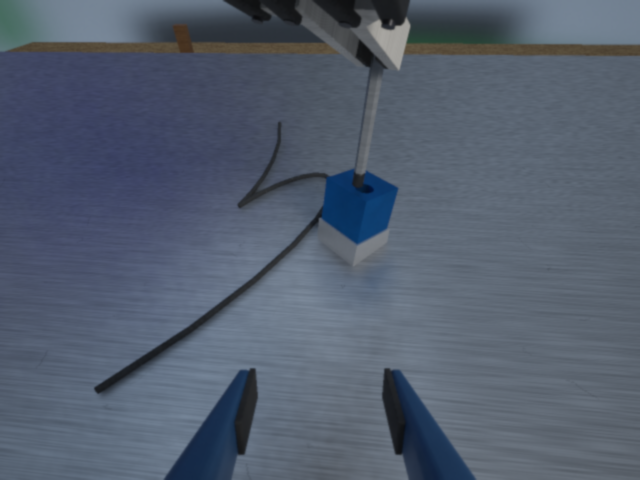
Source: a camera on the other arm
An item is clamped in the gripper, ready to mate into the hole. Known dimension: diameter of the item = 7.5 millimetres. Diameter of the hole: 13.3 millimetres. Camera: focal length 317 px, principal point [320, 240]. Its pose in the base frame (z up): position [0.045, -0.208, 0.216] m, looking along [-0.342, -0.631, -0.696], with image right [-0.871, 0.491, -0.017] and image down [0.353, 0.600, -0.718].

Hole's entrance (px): [364, 188]
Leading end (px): [357, 185]
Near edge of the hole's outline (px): [363, 193]
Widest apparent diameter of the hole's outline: 19 px
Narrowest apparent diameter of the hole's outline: 9 px
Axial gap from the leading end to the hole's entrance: 3.7 mm
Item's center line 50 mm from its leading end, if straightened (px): [372, 108]
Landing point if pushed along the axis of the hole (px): [356, 190]
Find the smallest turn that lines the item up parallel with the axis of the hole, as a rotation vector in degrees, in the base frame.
[2, -3, 0]
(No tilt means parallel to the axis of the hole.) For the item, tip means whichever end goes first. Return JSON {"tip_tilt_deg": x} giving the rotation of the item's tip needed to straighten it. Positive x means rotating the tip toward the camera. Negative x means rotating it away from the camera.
{"tip_tilt_deg": 3.4}
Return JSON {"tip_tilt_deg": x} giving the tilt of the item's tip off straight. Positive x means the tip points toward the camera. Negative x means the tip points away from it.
{"tip_tilt_deg": -3.4}
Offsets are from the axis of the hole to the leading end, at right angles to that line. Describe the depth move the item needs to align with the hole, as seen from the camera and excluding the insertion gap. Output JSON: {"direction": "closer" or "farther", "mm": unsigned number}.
{"direction": "farther", "mm": 5.1}
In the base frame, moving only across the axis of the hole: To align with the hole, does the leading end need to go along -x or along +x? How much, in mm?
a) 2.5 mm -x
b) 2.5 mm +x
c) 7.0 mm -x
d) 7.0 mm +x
c
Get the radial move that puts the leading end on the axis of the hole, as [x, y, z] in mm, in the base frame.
[-7.0, -0.5, -1.1]
